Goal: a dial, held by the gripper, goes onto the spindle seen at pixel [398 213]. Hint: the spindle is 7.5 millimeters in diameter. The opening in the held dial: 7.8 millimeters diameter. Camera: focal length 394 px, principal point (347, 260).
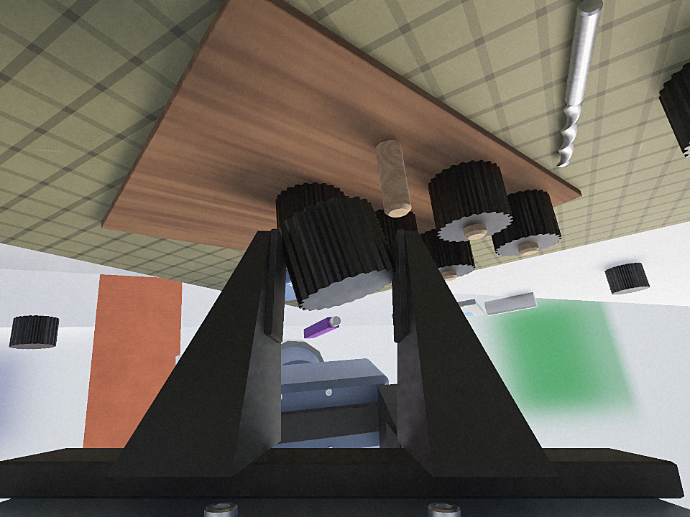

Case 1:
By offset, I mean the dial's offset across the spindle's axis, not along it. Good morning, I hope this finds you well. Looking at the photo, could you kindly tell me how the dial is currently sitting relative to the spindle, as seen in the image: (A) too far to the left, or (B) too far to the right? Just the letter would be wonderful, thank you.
A
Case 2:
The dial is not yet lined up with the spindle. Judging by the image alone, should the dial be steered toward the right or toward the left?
Toward the right
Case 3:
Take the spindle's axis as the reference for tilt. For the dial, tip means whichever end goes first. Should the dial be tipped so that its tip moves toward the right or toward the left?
Its tip should move toward the right.
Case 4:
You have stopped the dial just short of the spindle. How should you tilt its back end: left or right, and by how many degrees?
Left, 13°
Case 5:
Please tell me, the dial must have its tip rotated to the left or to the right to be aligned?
To the right.
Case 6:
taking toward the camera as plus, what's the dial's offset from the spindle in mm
+8.7 mm
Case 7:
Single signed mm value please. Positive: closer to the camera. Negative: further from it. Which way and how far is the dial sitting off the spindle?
8.7
